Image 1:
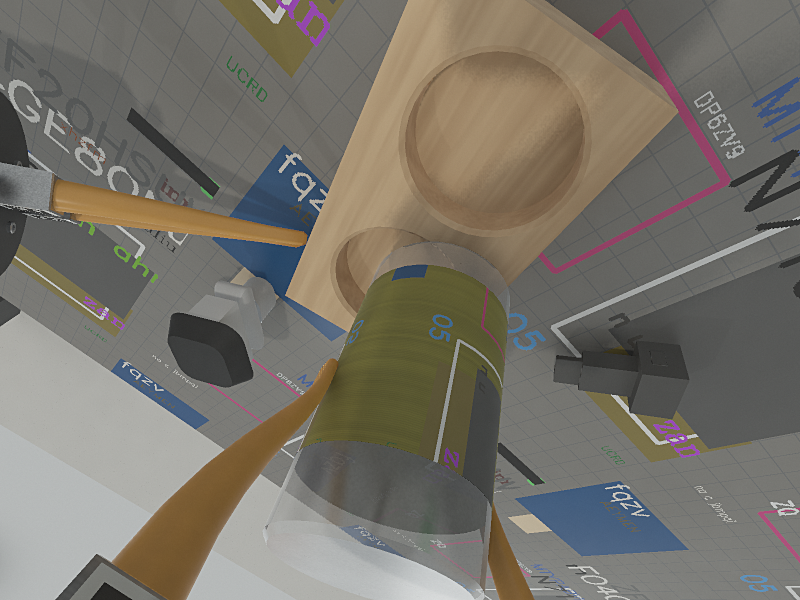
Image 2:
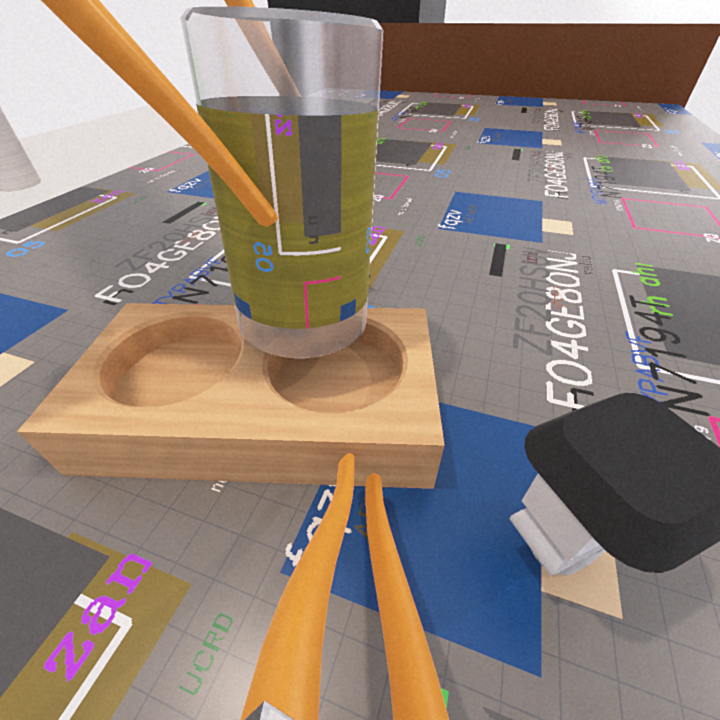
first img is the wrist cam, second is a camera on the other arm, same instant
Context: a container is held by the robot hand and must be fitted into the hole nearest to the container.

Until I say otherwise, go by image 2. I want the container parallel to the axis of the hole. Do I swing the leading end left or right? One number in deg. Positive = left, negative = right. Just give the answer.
-3
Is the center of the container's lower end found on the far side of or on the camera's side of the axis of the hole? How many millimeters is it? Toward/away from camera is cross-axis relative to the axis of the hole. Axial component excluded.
far side, 20 mm
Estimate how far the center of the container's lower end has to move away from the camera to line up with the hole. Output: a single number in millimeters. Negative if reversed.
-20
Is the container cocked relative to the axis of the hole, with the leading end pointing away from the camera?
no
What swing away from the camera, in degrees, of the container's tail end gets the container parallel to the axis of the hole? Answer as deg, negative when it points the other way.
-4
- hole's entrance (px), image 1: (395, 289)
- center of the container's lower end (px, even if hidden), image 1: (440, 294)
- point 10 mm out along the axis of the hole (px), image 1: (388, 302)
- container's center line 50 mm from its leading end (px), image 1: (416, 387)
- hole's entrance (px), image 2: (335, 356)
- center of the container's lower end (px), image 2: (304, 322)
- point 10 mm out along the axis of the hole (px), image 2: (334, 340)
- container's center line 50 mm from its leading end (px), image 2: (297, 218)
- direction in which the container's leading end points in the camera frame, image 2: [-0.04, 0.78, 0.62]
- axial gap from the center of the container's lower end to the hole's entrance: 6 mm
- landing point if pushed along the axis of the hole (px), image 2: (305, 332)
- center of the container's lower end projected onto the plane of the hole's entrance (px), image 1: (443, 286)
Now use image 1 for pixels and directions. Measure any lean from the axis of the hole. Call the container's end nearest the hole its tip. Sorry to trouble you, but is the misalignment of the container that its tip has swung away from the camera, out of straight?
No
